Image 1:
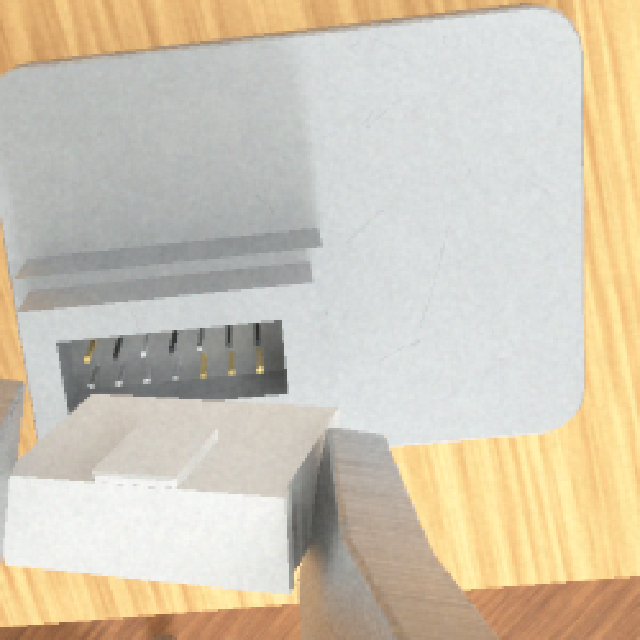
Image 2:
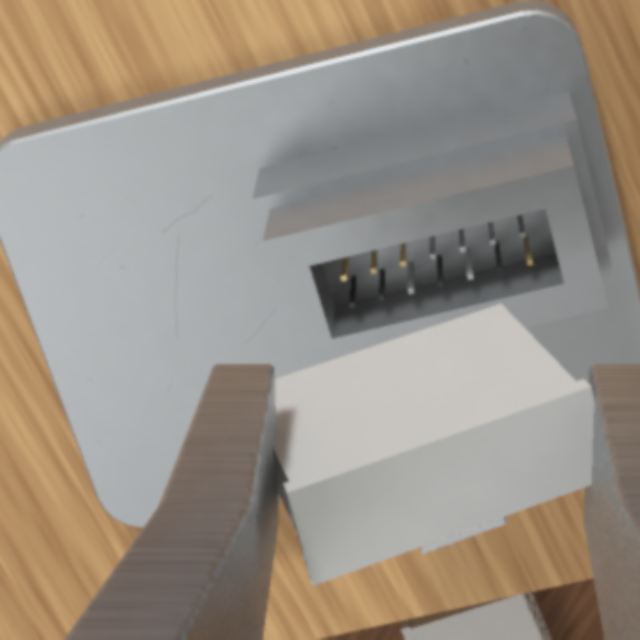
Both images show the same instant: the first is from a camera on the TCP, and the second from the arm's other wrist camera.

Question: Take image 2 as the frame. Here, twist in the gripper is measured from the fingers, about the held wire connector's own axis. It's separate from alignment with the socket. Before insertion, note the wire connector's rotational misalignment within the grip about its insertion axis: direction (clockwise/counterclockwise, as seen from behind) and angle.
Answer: Counterclockwise, 13°
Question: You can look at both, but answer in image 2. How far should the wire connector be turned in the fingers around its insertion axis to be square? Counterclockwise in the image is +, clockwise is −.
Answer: -13°
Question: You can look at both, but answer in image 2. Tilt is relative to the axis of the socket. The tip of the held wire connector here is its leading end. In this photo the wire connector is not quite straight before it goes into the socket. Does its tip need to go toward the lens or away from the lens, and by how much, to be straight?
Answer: Toward the lens, 4°
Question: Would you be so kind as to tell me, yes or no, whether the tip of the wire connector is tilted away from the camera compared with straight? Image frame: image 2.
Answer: Yes
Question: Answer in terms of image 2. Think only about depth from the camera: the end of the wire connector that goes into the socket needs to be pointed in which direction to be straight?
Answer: Toward the camera
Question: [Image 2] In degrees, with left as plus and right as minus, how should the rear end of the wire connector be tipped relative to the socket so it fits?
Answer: +17°
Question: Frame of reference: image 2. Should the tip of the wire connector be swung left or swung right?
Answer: It should be swung right.
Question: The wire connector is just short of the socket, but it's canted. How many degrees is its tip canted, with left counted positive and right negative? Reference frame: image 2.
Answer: +17°
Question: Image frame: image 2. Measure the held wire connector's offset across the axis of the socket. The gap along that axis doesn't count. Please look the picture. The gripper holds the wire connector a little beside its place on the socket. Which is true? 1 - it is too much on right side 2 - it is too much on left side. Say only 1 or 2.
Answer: 2
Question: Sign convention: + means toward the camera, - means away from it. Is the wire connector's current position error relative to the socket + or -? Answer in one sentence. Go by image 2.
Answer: The error is -.
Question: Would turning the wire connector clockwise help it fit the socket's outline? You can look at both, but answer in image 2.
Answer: No.
